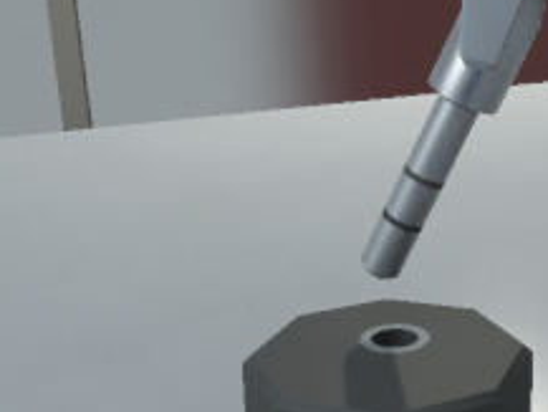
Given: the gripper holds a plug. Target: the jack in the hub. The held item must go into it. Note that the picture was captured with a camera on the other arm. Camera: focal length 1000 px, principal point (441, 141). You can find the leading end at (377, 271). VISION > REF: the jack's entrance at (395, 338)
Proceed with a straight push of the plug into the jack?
No. Swing the plug's tail end 25° left and 8° away from the camera, pivoting on its leading end. Move the plug 2.3 mm right and 10.6 mm towards the camera. Then guide it straight in.
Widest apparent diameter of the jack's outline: 47 px
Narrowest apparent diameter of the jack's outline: 19 px
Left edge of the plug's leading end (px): (363, 265)
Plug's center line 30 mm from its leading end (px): (463, 95)
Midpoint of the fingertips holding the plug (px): (476, 57)
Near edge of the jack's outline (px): (395, 348)
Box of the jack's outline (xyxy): [371, 328, 418, 348]
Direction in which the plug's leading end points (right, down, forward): [-0.42, 0.86, 0.29]
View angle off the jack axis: 66°
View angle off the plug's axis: 65°
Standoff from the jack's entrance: 6.2 mm
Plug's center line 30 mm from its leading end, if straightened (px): (372, 72)
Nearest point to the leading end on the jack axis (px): (394, 296)
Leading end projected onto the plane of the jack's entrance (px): (378, 310)
